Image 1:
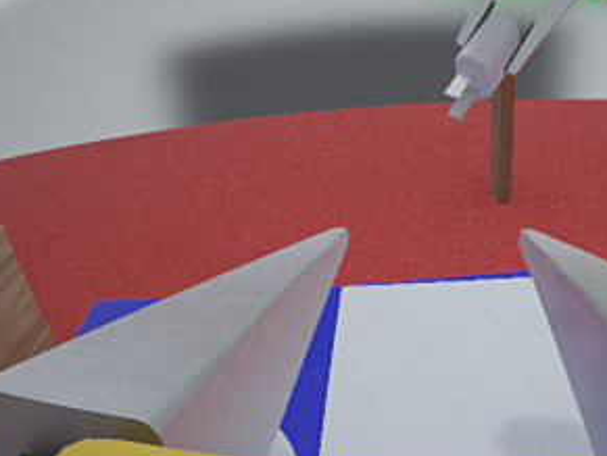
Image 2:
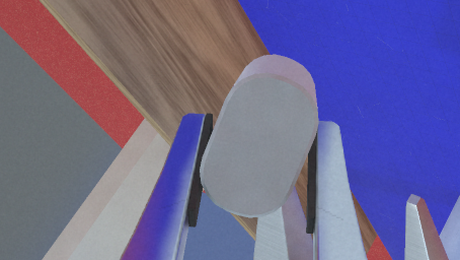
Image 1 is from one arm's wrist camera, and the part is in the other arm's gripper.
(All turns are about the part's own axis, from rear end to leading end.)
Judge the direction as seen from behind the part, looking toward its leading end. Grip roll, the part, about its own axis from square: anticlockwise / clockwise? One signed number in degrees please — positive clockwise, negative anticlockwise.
18.7
